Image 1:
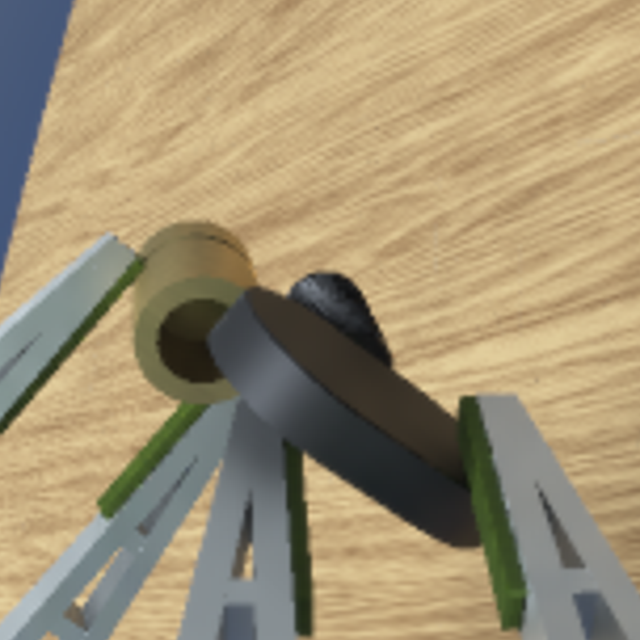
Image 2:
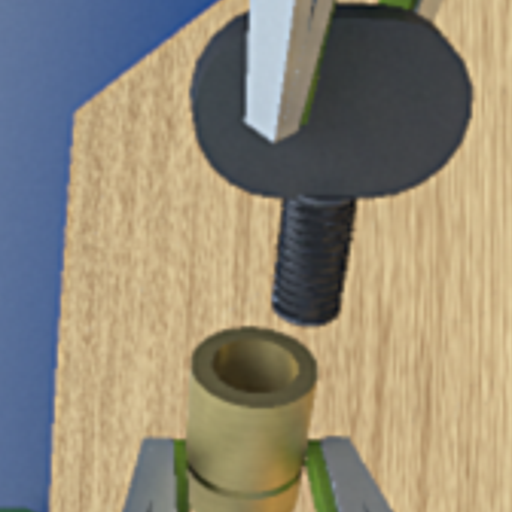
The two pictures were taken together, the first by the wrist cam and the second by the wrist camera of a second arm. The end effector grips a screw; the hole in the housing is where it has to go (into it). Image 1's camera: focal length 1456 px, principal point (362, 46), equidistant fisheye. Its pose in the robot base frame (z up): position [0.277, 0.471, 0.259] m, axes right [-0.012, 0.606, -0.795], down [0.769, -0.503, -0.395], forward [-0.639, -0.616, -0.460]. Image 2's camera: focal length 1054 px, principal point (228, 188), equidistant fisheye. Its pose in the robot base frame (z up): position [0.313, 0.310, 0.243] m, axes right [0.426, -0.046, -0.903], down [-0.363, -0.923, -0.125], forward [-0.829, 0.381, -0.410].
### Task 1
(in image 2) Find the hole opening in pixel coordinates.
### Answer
(254, 365)
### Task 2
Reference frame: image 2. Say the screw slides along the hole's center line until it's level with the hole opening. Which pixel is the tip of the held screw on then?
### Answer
(305, 308)
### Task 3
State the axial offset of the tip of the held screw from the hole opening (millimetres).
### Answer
0.2 mm
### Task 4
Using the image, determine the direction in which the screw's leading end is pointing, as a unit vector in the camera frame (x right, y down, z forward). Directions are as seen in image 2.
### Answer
[-0.07, 0.87, 0.50]
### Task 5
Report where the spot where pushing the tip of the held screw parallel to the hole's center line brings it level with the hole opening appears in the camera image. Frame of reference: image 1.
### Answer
(323, 308)
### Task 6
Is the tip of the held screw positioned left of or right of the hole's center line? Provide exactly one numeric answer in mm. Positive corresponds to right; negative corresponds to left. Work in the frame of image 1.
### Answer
14.7
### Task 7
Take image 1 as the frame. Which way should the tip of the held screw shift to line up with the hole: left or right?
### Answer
left
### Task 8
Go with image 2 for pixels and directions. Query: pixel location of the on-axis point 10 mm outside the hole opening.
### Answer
(261, 301)
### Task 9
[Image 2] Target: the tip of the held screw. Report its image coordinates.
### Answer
(305, 307)
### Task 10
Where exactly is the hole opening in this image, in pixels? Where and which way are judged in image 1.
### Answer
(202, 341)
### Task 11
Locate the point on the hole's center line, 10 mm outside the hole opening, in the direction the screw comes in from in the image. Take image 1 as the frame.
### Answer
(208, 374)
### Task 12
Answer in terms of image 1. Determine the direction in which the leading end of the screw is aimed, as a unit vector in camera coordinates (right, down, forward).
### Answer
[-0.16, -0.18, 0.97]
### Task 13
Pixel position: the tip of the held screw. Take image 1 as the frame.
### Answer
(323, 308)
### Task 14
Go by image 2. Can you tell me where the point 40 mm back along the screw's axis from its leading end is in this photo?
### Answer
(340, 32)
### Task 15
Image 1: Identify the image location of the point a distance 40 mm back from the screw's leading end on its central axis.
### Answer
(382, 458)
